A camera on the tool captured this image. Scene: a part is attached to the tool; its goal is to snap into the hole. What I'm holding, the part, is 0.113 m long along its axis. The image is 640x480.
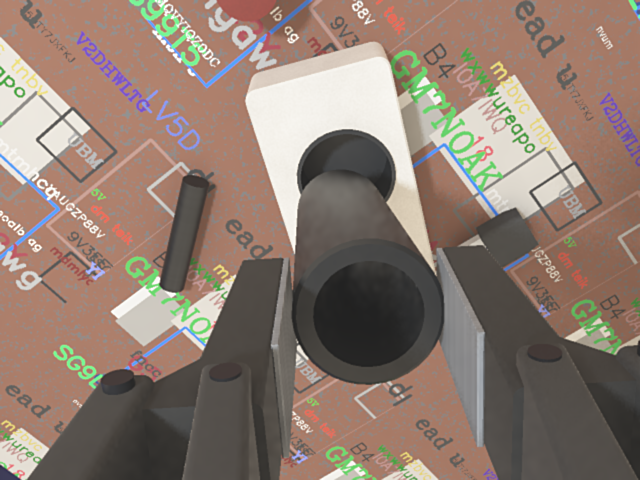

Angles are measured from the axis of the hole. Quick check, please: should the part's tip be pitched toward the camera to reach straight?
Yes
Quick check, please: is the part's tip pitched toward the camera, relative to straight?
No
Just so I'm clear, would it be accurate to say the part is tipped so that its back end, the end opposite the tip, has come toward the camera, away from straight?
Yes
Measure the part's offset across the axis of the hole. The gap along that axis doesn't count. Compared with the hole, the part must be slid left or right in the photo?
Right
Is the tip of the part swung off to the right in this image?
No.
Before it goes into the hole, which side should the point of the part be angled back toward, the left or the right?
It should be angled back toward the right.
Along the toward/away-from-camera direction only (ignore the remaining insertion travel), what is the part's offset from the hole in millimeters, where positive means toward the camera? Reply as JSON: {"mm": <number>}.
{"mm": -2.0}
